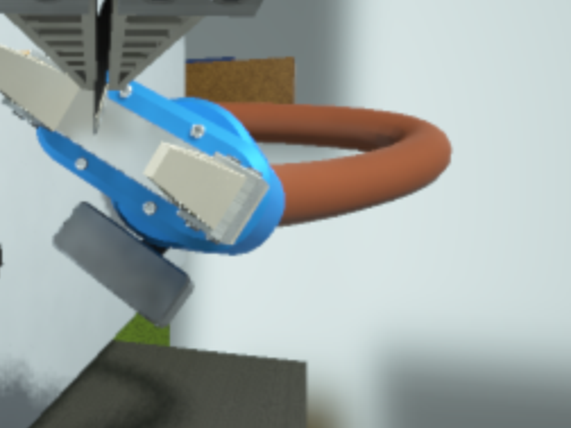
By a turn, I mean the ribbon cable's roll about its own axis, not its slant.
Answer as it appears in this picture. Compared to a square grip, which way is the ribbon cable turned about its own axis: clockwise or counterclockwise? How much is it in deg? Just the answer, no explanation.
15° clockwise
